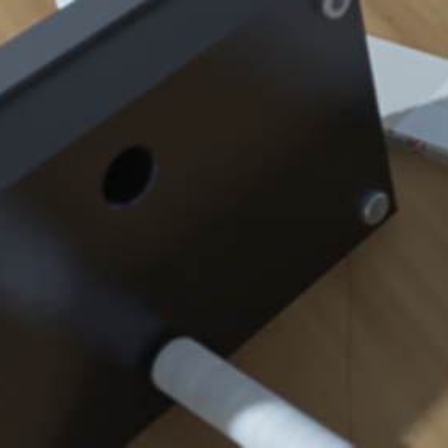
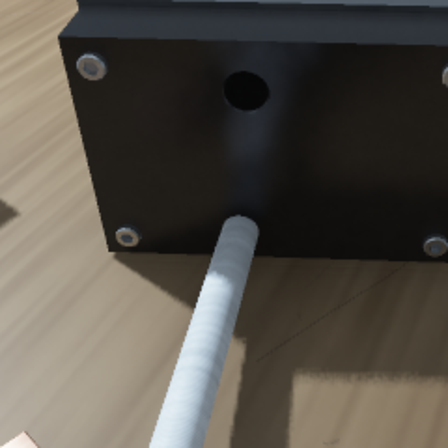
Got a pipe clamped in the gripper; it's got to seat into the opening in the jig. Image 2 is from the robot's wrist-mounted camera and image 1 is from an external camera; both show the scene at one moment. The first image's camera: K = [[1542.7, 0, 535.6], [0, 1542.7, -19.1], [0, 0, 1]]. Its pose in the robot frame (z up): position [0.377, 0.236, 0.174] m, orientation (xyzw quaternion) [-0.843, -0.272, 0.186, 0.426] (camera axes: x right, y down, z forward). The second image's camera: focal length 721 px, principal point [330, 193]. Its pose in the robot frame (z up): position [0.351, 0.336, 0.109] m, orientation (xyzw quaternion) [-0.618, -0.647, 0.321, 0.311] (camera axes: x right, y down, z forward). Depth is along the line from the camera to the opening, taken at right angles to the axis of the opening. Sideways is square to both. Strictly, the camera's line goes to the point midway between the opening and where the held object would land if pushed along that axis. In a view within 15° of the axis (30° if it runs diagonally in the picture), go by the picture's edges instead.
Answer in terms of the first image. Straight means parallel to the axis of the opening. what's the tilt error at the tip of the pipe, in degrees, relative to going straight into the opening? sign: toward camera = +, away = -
-4°
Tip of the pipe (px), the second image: [240, 230]
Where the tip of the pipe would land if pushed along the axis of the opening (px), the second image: [242, 224]
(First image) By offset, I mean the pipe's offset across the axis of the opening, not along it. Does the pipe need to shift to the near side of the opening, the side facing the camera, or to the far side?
near
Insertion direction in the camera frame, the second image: [0.04, -0.60, 0.80]
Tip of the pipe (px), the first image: [175, 363]
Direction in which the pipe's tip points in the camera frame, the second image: [0.08, -0.56, 0.83]
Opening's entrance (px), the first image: [130, 176]
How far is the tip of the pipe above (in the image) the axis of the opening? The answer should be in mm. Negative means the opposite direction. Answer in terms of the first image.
-17.6
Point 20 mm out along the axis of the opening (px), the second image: [229, 151]
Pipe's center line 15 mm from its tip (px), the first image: [244, 410]
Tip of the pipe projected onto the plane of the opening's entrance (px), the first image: [166, 357]
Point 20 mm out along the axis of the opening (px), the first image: [233, 236]
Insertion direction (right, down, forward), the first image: [-0.78, -0.30, 0.55]
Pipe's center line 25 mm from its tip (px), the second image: [216, 312]
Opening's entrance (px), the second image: [245, 92]
